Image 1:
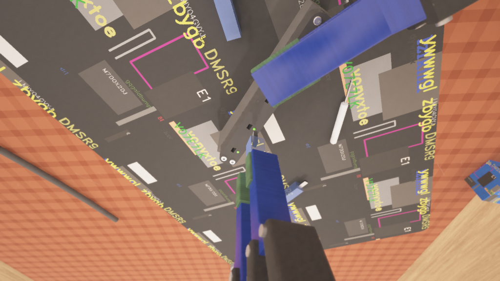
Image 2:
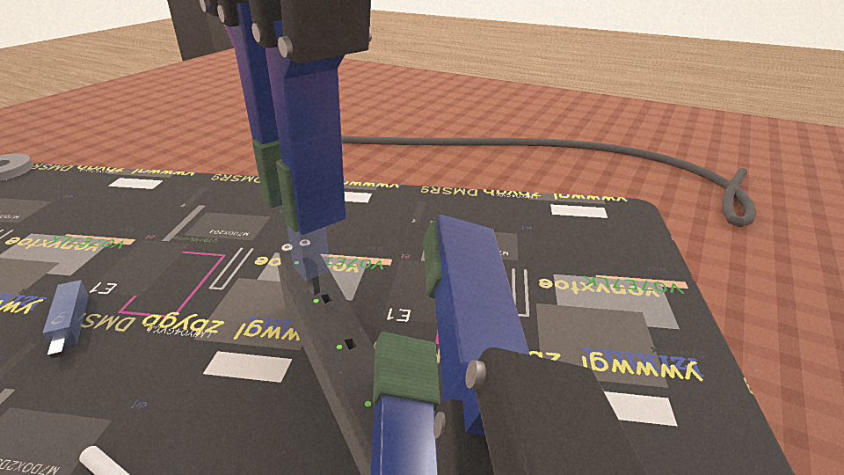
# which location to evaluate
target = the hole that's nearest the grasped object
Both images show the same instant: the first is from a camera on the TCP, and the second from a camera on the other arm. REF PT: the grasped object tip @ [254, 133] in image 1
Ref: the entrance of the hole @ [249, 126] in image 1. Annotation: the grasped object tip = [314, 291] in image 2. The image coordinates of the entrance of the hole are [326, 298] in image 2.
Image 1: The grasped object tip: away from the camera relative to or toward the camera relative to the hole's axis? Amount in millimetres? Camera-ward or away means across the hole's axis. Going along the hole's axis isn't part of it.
Away, 2.5 mm

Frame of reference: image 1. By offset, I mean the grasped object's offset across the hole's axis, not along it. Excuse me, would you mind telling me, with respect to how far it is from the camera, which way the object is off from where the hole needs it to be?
Too far from the camera

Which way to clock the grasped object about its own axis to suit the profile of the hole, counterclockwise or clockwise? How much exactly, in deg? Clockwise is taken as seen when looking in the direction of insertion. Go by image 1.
Clockwise, 11°

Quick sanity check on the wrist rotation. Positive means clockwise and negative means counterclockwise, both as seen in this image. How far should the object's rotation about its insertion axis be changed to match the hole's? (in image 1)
11°

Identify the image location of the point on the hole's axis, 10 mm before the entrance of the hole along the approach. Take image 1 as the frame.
[249, 134]

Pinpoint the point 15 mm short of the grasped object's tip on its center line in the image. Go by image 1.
[255, 145]

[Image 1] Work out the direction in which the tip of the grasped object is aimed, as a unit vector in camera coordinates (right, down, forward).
[-0.03, -0.61, 0.79]

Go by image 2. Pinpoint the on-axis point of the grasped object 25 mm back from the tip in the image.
[308, 240]

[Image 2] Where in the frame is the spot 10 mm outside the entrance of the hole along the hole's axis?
[324, 279]

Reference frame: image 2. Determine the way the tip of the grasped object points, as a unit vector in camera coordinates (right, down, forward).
[-0.03, 0.82, 0.58]

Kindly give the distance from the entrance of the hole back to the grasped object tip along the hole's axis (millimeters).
5.8 mm

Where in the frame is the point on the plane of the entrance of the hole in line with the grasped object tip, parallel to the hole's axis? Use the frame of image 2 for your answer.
[315, 301]

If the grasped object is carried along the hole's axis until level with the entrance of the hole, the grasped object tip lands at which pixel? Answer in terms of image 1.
[254, 129]
